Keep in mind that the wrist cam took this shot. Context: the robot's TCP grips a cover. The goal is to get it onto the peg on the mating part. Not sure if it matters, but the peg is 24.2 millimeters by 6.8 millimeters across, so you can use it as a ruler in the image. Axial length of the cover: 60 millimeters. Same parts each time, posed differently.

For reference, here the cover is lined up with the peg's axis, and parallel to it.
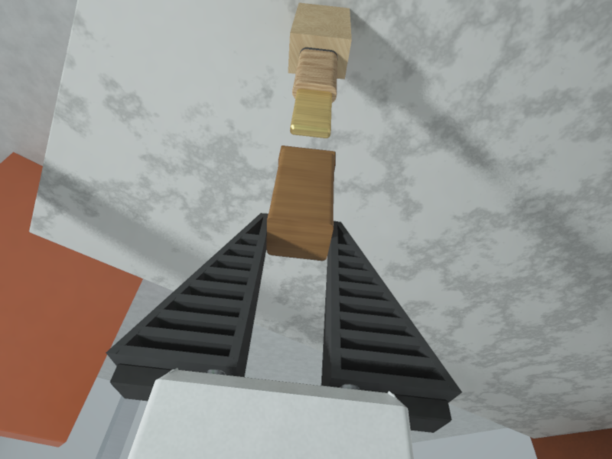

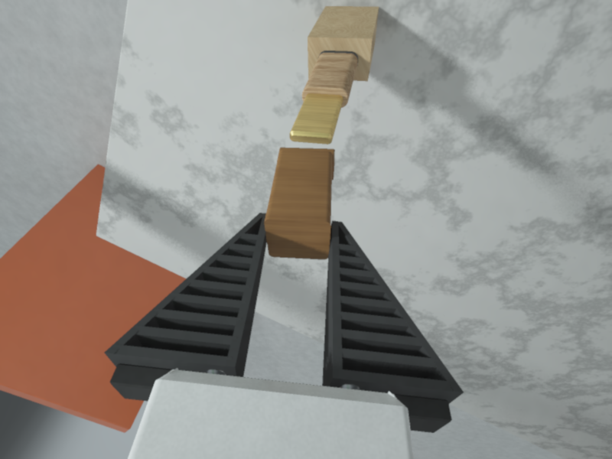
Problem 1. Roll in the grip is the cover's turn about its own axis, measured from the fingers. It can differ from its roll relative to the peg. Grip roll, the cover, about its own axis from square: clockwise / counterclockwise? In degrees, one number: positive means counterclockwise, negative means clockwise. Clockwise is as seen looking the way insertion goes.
6
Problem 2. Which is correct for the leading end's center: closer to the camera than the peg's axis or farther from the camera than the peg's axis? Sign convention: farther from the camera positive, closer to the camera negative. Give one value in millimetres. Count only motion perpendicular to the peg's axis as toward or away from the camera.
2.9
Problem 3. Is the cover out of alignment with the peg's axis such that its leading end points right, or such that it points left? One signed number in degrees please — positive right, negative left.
-7
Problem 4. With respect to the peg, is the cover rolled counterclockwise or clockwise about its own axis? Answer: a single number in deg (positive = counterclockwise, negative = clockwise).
-1
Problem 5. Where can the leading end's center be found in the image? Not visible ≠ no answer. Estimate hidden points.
[307, 157]
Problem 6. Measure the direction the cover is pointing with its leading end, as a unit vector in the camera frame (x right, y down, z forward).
[0.08, -0.73, 0.68]
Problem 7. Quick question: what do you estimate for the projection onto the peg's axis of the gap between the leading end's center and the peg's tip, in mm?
12.2

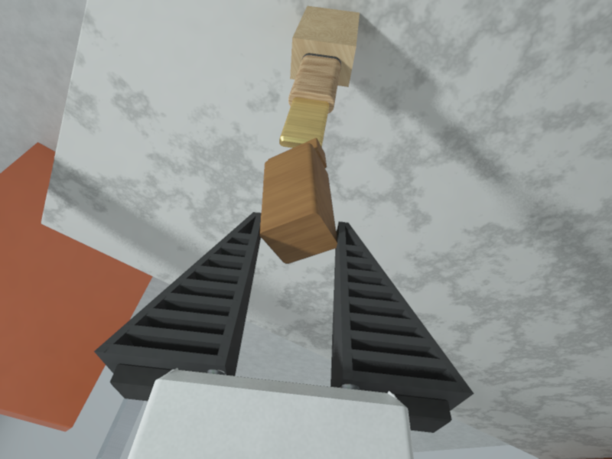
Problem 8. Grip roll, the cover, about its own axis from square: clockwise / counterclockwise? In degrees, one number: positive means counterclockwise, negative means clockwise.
31
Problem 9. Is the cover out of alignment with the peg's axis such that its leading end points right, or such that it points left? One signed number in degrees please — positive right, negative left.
-10
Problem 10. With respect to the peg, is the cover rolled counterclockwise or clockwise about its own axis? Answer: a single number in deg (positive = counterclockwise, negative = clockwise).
31
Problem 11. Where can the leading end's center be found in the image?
[296, 156]
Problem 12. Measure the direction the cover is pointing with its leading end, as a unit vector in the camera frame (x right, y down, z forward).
[-0.03, -0.74, 0.68]
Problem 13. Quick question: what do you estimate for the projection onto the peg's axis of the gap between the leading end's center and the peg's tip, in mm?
10.4

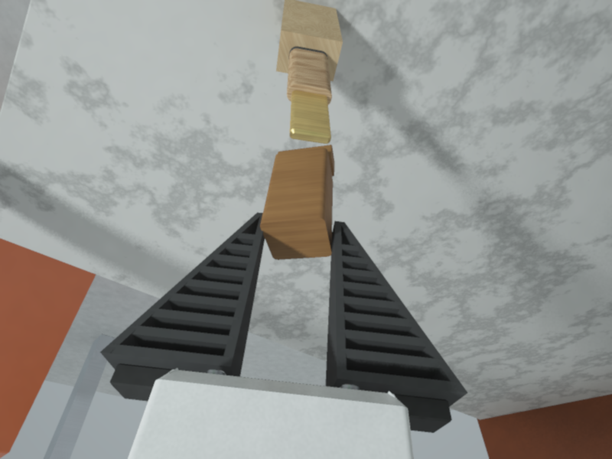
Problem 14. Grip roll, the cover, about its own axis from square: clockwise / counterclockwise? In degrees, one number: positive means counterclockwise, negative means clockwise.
16
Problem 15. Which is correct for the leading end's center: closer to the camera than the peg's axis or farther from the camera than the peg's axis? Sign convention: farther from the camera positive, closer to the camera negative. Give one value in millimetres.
-0.6
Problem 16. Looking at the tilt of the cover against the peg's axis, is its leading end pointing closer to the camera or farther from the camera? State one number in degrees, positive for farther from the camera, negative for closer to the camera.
1
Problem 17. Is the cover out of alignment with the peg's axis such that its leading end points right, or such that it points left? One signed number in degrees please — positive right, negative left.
4
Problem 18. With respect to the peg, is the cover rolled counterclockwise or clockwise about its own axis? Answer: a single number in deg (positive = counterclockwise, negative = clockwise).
21
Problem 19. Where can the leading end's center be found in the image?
[306, 157]
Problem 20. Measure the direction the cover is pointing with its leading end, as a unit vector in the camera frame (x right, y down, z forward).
[0.08, -0.73, 0.68]
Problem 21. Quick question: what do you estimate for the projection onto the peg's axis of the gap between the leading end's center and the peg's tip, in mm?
18.9

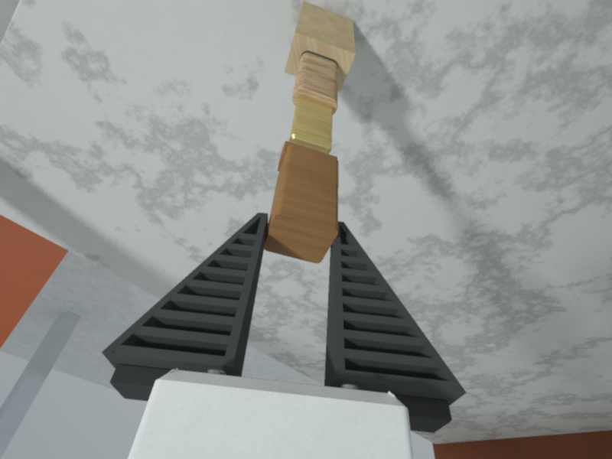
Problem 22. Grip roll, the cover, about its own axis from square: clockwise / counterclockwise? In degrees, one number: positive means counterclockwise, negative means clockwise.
-13
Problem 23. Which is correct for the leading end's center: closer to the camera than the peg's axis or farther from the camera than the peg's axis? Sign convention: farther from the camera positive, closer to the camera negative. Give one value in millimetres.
0.3
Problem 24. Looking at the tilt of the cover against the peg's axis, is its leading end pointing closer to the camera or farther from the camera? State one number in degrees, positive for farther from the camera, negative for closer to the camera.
0
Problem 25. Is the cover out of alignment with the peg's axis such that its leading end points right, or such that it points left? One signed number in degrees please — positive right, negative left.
0
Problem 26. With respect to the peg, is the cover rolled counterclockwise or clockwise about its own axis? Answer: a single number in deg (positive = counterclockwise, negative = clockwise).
0
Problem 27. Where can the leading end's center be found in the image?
[308, 157]
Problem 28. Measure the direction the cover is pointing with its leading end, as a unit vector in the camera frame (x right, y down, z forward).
[0.08, -0.73, 0.68]
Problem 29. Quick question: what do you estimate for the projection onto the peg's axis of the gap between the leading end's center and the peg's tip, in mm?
10.3

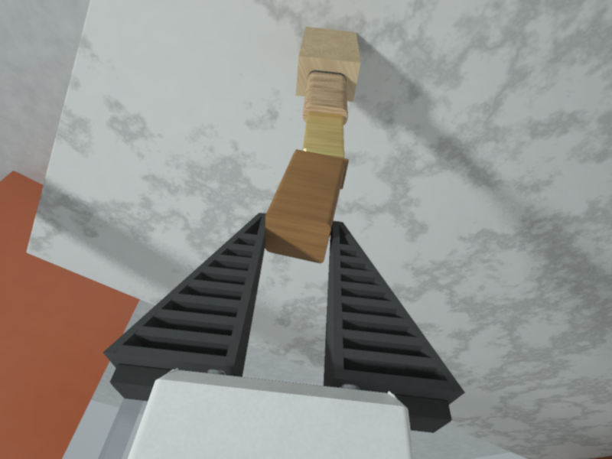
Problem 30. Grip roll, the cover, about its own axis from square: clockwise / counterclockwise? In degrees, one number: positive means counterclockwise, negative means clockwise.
0
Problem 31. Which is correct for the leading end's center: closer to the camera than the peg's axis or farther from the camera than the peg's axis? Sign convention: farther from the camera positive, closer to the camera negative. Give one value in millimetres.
-2.1
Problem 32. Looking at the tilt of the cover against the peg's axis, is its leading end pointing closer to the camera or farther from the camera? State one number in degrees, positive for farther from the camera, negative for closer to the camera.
1
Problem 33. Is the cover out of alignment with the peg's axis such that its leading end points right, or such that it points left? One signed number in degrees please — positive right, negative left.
8
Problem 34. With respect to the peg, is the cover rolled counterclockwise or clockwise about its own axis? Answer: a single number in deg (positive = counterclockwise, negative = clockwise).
0
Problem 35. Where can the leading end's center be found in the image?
[320, 163]
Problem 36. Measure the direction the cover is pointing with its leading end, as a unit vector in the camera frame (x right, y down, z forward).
[0.22, -0.67, 0.71]
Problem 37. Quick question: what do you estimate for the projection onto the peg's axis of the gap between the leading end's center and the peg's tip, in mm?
9.7
